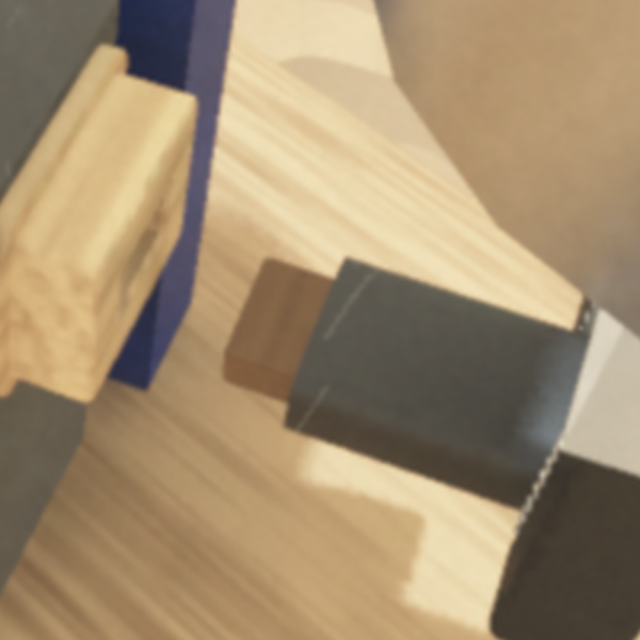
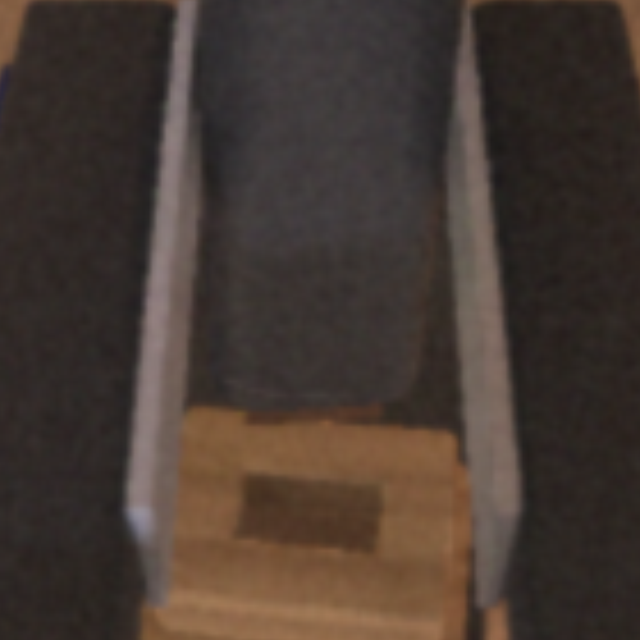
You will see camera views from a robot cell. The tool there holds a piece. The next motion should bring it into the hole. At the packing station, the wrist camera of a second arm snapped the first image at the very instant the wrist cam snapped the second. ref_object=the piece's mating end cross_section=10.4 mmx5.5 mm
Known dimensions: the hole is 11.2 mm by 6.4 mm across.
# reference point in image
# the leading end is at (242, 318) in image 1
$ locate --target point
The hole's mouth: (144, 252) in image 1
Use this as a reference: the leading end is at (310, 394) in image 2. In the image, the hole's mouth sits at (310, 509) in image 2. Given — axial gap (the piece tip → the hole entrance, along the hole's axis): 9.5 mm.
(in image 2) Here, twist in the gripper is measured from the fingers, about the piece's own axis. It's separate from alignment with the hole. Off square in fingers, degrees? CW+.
-5°
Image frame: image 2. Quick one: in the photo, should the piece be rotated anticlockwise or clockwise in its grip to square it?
It should be rotated clockwise in its grip.
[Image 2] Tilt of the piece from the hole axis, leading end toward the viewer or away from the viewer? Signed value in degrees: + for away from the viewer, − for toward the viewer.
0
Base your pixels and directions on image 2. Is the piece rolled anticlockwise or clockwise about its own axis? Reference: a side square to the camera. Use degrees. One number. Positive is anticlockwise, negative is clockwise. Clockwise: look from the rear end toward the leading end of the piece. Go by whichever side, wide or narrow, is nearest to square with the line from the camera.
7
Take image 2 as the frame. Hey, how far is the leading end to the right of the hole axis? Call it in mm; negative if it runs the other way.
-0.4
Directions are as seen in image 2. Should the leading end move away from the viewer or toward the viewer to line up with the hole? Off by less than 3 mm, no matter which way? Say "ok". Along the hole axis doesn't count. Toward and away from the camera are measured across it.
Toward
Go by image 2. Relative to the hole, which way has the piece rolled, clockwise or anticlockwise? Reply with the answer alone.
Anticlockwise
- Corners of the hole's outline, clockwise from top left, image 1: (170, 184), (164, 233), (117, 320), (122, 272)
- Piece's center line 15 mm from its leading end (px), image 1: (407, 373)
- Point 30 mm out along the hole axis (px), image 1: (481, 364)
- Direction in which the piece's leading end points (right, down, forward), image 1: [-0.91, -0.34, 0.24]
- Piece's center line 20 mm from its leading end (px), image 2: (317, 235)
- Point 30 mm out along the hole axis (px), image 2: (321, 290)
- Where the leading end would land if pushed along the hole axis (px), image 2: (307, 455)
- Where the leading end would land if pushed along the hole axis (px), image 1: (143, 284)
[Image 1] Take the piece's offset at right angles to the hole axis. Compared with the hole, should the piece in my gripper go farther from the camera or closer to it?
It should go closer to the camera.
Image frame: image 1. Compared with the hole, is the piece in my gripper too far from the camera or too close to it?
It's too far from the camera.
